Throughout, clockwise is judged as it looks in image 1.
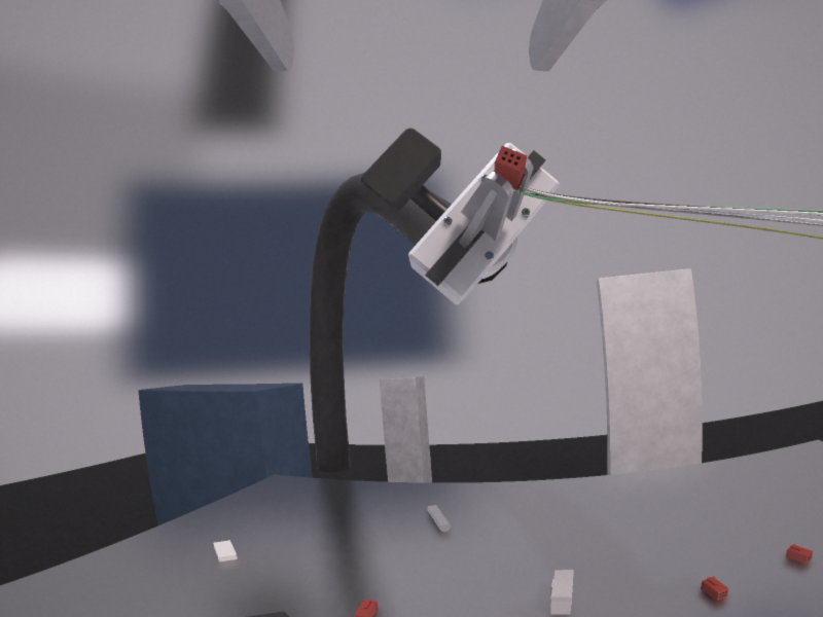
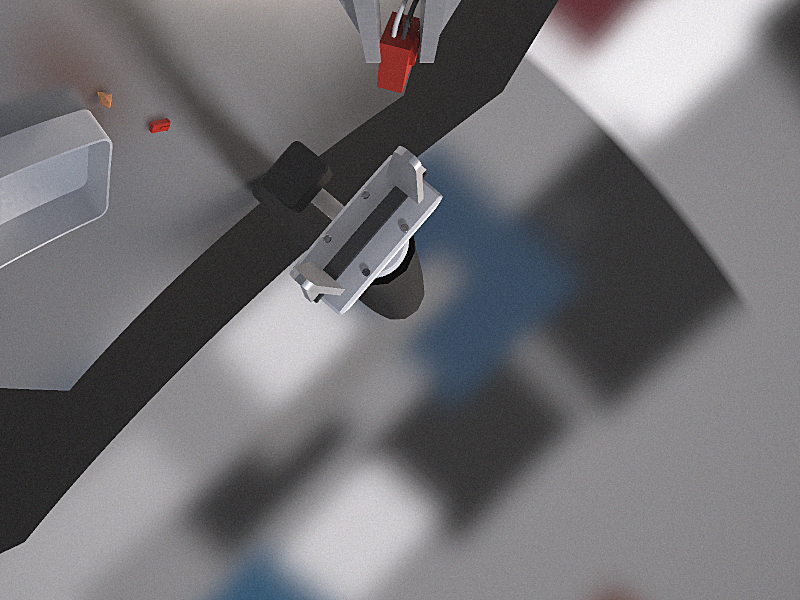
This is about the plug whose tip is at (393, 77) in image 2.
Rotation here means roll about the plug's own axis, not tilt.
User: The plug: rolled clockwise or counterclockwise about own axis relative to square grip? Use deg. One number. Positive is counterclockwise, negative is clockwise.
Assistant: 15.3
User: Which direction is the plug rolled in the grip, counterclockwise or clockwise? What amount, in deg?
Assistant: 15.3° counterclockwise
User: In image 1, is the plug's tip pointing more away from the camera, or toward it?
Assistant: Toward
